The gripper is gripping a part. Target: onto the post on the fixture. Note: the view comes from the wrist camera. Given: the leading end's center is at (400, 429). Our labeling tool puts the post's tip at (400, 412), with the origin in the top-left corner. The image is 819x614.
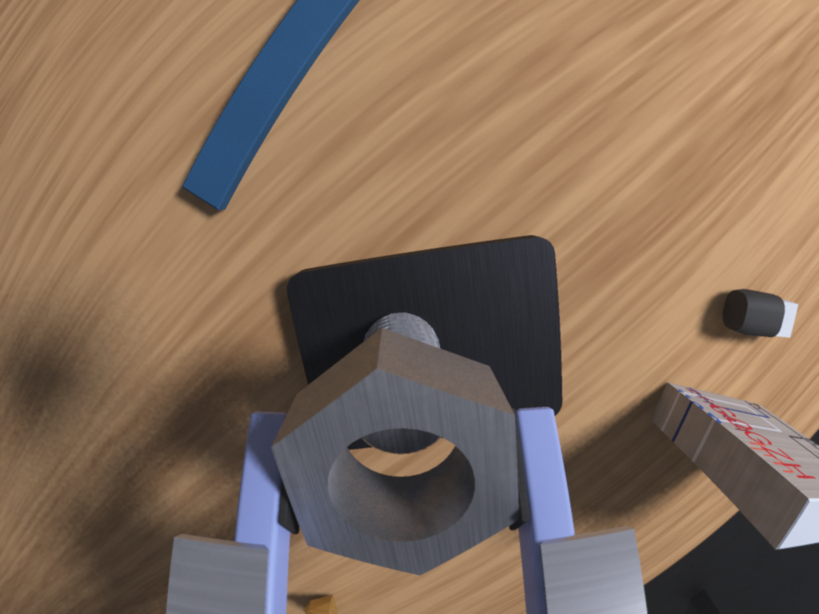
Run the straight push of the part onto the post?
Yes. It's lined up and straight, so guide it straight on.
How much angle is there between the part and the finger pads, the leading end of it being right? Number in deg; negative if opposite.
0
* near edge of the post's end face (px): (400, 367)
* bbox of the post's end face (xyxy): [351, 367, 450, 453]
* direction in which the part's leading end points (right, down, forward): [-0.02, -0.25, 0.97]
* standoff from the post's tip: 0.7 cm
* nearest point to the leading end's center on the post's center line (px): (400, 429)
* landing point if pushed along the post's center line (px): (400, 412)
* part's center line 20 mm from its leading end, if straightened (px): (400, 489)
